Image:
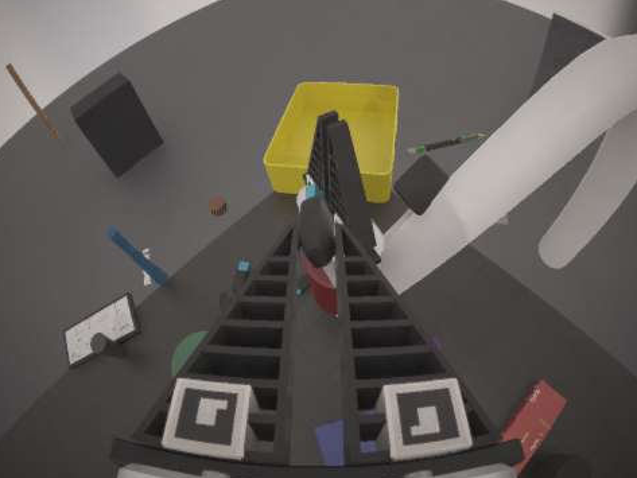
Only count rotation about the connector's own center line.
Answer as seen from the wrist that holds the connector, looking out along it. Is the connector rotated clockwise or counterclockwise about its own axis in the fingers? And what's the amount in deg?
27° counterclockwise
